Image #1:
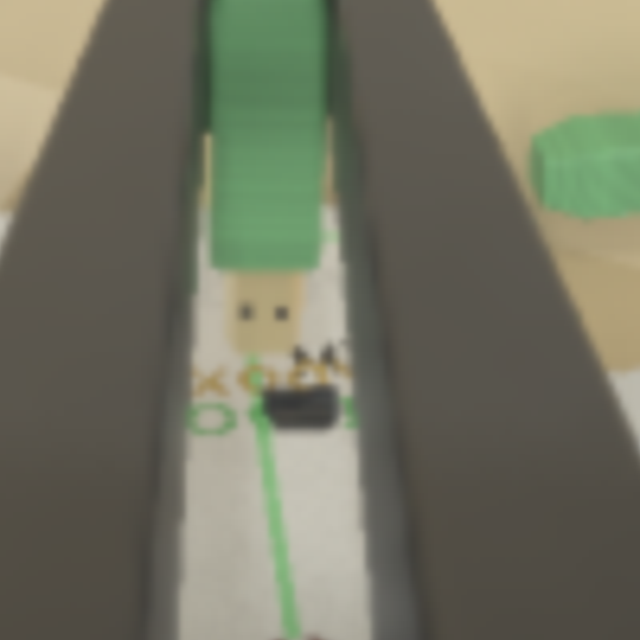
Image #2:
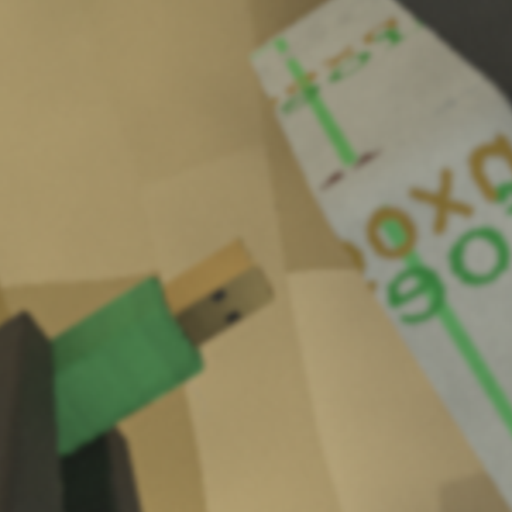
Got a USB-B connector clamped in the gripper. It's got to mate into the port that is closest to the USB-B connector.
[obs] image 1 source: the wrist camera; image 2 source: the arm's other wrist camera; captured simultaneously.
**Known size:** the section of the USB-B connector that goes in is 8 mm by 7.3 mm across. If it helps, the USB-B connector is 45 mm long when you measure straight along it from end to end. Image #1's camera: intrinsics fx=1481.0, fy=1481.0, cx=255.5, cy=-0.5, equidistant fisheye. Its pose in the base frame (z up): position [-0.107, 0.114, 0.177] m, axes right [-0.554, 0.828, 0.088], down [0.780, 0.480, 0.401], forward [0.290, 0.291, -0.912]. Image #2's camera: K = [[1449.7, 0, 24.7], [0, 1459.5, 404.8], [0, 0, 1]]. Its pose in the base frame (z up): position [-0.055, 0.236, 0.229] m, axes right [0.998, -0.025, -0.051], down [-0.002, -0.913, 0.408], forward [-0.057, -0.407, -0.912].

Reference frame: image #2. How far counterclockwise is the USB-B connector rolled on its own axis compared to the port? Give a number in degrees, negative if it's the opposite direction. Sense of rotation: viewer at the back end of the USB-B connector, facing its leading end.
-5
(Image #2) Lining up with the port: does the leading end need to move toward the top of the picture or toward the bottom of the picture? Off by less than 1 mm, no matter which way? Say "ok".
Up
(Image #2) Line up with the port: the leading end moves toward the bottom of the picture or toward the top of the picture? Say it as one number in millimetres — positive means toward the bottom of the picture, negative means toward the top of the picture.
-5.0
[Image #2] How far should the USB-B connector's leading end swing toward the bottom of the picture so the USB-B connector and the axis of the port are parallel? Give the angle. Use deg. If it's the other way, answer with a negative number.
0
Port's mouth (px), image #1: [302, 408]
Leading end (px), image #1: [262, 335]
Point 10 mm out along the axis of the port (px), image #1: [303, 336]
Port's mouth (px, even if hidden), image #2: [321, 185]
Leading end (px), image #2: [260, 271]
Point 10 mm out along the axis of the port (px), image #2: [253, 229]
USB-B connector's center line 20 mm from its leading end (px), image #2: [128, 353]
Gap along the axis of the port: 11.9 mm
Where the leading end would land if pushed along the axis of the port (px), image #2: [342, 219]
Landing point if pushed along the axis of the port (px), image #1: [262, 422]
